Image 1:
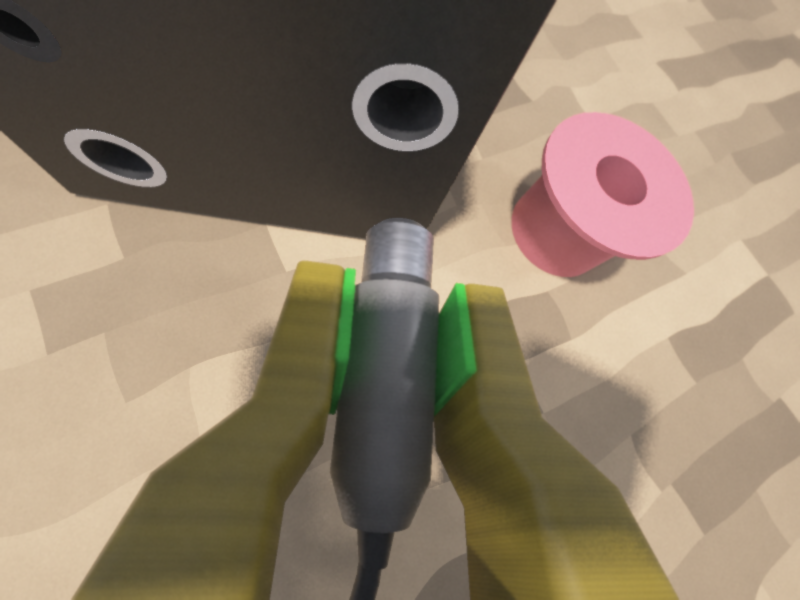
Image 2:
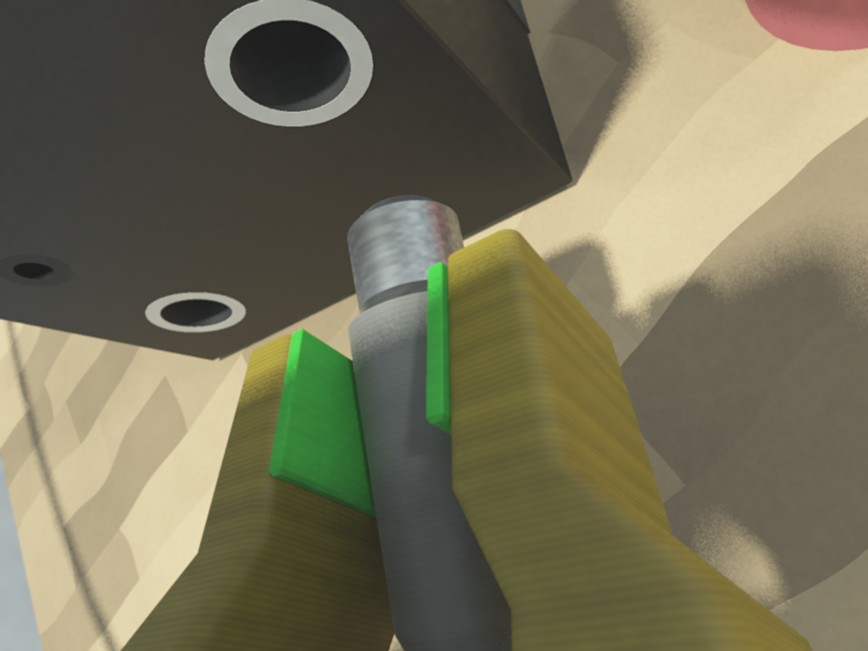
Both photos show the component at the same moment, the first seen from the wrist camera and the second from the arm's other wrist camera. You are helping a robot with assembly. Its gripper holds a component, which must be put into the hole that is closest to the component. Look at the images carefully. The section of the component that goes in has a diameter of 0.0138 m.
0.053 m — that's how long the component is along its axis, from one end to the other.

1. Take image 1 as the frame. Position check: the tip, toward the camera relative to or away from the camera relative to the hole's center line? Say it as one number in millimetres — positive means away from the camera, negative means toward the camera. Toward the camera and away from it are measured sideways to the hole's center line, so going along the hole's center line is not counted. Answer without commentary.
13.5
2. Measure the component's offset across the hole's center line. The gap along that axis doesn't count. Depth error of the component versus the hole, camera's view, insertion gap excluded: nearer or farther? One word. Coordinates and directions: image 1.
farther
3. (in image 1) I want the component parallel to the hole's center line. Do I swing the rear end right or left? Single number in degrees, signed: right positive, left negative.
1
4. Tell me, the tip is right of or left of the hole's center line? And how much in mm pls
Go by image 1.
right, 0.8 mm
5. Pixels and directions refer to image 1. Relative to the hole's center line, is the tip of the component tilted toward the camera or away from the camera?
toward
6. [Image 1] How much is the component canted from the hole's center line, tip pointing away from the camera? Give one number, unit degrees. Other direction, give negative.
-2
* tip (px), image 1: [400, 229]
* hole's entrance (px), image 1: [405, 113]
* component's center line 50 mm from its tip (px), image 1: [378, 502]
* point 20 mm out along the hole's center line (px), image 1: [398, 207]
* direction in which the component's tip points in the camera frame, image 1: [0.08, -0.96, 0.28]
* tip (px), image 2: [400, 216]
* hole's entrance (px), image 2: [291, 69]
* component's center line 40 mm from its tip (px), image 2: [467, 554]
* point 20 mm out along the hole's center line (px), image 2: [308, 212]
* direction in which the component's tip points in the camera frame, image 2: [-0.19, -0.93, 0.32]
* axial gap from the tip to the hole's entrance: 16.5 mm
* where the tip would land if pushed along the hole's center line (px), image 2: [381, 112]
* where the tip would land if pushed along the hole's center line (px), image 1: [405, 163]
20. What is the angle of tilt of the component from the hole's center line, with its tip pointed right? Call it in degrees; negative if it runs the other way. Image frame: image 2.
-1
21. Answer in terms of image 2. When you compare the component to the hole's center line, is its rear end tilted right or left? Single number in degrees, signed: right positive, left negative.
1
